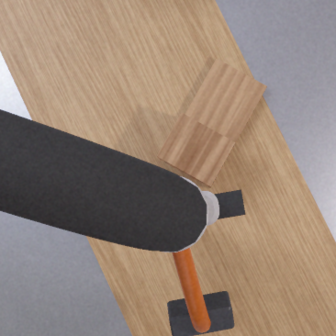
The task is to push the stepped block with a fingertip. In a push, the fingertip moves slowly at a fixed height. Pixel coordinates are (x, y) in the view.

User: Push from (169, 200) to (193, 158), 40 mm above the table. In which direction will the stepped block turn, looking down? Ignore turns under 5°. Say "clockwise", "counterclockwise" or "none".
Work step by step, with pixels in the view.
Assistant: In the view, it goes mostly up.
The center of mass is at (202, 140).
The push's line passes through the center of mass.
Pushing up, through the center of mass, slides it with almost no turn.
Answer: none
